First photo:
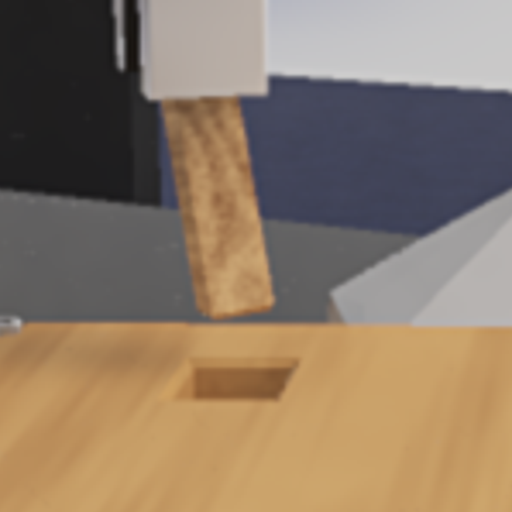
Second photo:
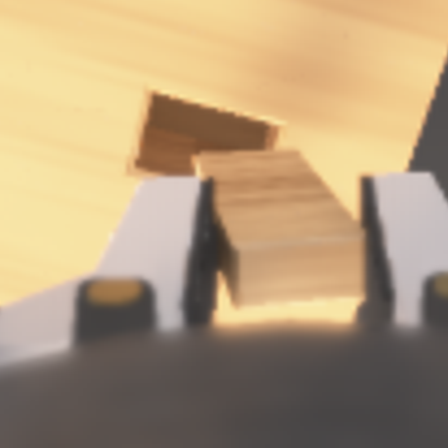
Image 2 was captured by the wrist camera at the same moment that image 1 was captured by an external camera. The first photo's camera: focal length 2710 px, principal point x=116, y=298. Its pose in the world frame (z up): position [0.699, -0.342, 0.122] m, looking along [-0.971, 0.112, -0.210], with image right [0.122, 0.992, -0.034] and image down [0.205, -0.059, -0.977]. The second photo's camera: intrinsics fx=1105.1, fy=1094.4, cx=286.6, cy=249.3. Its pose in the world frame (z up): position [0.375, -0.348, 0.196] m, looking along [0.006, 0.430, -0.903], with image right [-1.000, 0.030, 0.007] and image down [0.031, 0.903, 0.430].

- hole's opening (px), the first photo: x=231, y=378
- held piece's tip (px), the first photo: x=235, y=312
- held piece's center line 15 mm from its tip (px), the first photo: x=214, y=190
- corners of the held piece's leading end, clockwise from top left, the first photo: x=204, y=314, x=253, y=305, x=268, y=310, x=217, y=319
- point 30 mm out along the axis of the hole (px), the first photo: x=224, y=130
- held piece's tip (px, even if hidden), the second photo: x=245, y=175
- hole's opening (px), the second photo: x=206, y=149
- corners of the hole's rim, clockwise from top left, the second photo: x=151, y=93, x=281, y=127, x=259, y=202, x=132, y=170
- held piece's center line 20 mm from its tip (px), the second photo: x=267, y=214
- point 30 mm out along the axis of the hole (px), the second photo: x=192, y=234
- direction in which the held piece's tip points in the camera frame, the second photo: [-0.17, -0.31, 0.94]
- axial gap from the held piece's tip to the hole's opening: 7 mm
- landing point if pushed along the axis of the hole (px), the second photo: x=247, y=158
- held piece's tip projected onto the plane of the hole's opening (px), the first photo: x=237, y=366

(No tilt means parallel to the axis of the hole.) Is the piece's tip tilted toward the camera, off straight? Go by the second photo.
No.

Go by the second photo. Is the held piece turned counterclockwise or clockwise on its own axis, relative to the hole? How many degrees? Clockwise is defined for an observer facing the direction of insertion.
16.9° counterclockwise

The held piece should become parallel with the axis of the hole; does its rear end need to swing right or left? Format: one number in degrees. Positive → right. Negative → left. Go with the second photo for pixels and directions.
-8.4

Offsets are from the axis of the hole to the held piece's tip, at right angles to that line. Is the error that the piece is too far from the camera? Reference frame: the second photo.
Yes

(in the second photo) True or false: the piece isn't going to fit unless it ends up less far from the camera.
True

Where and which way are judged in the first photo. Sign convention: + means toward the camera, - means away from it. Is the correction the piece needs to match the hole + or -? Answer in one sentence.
The correction is +.

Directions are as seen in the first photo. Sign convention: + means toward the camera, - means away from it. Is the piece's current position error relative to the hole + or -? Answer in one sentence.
The error is -.
